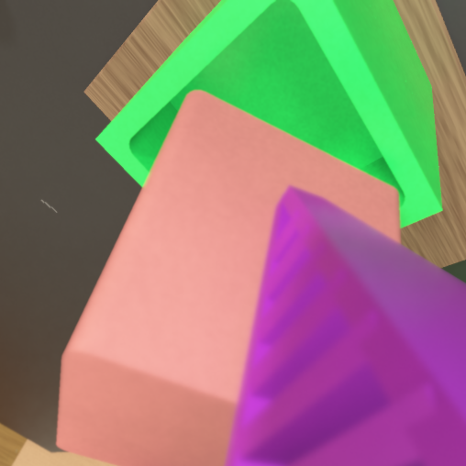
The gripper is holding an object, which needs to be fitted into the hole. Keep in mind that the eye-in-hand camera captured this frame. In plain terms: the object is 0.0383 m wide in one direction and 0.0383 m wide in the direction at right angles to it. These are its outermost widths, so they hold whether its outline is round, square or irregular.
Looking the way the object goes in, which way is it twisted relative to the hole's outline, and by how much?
Counterclockwise, 27°

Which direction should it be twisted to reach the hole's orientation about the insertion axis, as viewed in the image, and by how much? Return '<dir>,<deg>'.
clockwise,27

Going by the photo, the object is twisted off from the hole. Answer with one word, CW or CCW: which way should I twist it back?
CW

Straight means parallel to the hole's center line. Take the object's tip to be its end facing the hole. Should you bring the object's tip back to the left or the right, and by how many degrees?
The right, 4°

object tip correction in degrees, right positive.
4

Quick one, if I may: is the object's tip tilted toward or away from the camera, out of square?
Toward

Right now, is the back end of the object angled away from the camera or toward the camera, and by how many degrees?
Away from the camera, 3 degrees

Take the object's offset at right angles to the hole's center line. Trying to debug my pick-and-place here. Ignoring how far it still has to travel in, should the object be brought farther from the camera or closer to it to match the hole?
Closer

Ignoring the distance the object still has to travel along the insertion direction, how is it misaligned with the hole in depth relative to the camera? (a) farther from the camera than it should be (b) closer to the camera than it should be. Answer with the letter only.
a

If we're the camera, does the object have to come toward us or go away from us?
toward us
